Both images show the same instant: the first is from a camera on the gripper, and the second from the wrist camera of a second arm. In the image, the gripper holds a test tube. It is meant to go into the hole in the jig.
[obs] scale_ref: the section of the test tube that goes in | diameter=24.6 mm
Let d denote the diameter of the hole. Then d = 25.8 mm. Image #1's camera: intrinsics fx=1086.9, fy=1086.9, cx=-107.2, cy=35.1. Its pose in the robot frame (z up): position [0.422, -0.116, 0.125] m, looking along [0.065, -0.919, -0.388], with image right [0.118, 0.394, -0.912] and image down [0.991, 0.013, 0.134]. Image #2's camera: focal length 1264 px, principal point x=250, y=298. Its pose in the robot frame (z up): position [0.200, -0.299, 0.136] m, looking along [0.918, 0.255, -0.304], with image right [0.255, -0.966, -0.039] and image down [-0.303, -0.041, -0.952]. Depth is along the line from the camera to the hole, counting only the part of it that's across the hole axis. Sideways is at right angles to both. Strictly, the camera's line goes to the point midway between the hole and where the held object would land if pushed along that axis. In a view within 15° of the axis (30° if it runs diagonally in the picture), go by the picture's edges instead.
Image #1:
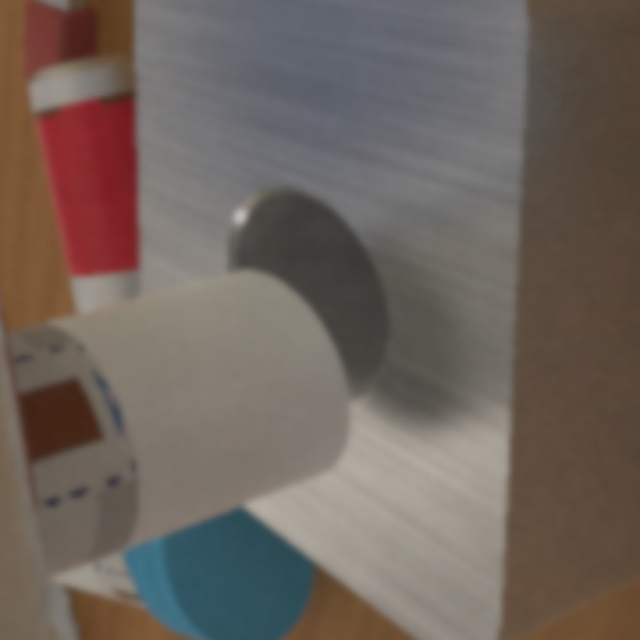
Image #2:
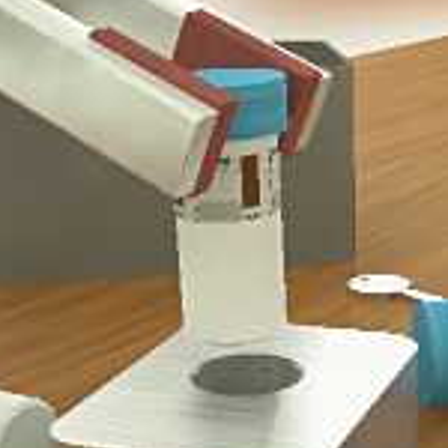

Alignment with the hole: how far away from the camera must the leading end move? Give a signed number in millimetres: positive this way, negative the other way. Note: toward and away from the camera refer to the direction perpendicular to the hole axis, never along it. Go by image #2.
-8
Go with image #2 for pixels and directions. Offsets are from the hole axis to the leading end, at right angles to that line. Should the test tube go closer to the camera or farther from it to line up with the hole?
Closer
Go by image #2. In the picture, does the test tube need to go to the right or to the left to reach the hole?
It needs to go to the right.
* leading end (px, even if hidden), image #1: x=276, y=370
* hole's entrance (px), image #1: x=301, y=292
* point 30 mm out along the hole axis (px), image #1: x=104, y=350
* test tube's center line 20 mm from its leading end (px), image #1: x=141, y=413
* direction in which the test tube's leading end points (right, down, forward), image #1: [0.91, -0.12, 0.40]
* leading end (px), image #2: x=235, y=329
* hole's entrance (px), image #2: x=246, y=373
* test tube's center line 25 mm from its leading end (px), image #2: x=229, y=228
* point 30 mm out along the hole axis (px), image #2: x=241, y=251
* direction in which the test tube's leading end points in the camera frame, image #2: [0.05, 0.95, 0.31]
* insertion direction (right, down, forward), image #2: [0.04, 0.95, 0.30]
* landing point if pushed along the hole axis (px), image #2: x=237, y=363
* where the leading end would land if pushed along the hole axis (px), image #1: x=331, y=352
